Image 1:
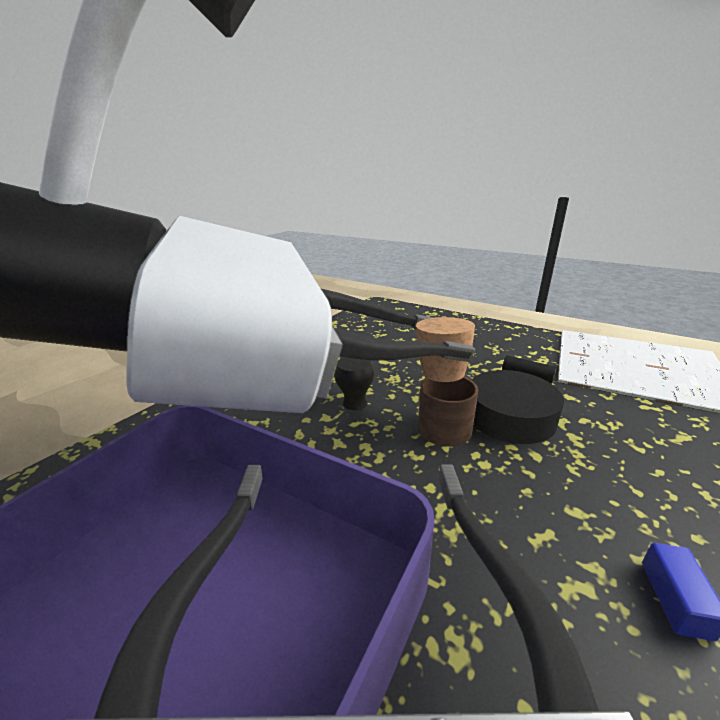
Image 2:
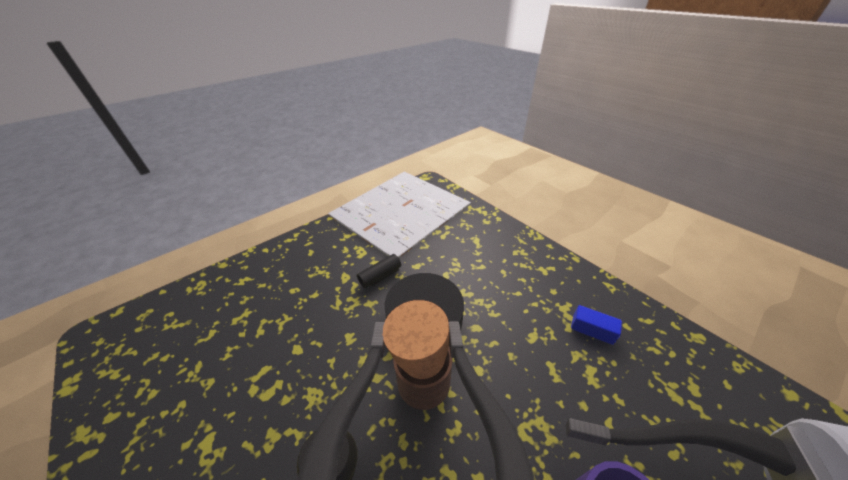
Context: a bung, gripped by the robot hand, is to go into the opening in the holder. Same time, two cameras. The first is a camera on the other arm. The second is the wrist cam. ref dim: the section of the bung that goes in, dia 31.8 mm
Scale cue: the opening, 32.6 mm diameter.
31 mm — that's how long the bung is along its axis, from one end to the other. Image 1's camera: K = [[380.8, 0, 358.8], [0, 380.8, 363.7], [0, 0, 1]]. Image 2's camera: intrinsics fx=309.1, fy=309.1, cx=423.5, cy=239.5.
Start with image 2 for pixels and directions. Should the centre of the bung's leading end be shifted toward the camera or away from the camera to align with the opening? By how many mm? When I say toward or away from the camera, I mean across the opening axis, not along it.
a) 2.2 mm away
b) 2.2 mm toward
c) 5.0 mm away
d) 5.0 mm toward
c

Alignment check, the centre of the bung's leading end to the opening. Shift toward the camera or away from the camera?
away

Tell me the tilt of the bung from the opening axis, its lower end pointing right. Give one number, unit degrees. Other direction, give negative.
6.1

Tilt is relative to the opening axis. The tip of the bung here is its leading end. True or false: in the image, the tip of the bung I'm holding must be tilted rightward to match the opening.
False
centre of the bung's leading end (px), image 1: [443, 373]
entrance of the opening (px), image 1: [449, 386]
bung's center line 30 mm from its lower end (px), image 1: [445, 326]
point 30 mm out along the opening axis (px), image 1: [453, 344]
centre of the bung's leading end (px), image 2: [423, 356]
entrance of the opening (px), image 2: [422, 357]
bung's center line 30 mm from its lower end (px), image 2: [415, 328]
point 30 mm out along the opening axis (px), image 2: [421, 331]
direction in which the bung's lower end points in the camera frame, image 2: [0.12, 0.73, 0.67]
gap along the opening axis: 11.0 mm
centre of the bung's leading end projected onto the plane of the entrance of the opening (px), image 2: [423, 365]
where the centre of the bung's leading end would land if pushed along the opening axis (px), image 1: [442, 388]
